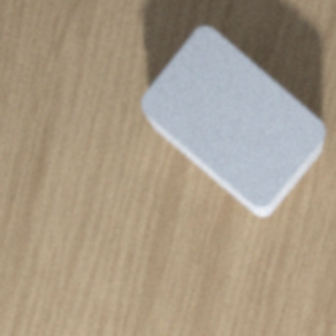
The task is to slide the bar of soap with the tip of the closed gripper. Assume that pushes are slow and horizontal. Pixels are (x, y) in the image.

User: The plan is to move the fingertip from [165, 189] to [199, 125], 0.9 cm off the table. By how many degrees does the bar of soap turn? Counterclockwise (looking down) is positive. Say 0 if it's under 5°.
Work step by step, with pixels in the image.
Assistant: In the image, it goes mostly up.
The center of mass is at [235, 125].
The push's line passes left of the center of mass.
Pushing up, left of the center of mass, turns it clockwise.
Answer: -26
